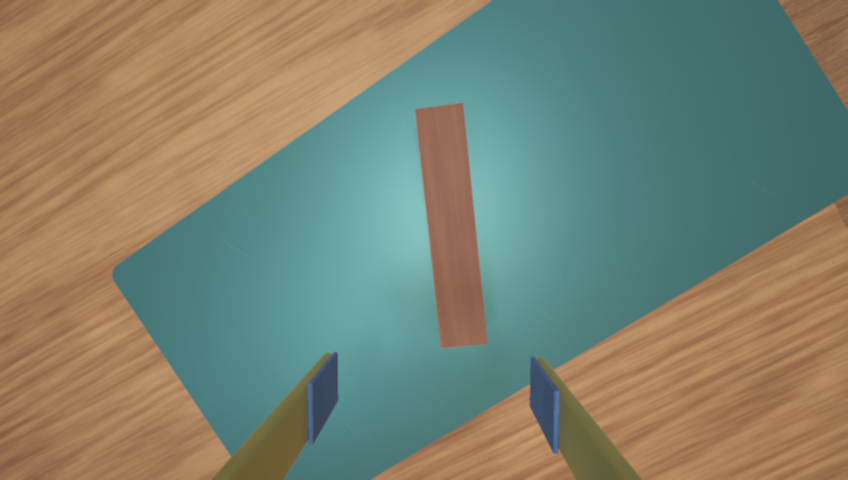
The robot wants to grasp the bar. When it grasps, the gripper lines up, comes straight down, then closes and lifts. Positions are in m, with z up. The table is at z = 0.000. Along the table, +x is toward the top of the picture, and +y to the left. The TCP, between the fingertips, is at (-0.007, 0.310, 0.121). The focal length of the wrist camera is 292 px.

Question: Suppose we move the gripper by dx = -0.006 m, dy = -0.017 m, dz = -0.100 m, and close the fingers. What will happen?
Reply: It's held firmly, and lifts cleanly.

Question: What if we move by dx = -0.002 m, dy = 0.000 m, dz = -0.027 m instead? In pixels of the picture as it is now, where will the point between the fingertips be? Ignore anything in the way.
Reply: (433, 354)

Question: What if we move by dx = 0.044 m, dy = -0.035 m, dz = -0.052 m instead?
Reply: (494, 259)

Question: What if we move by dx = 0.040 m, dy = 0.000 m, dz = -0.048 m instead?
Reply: (434, 266)

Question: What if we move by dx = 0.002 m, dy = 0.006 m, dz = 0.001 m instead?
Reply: (417, 375)
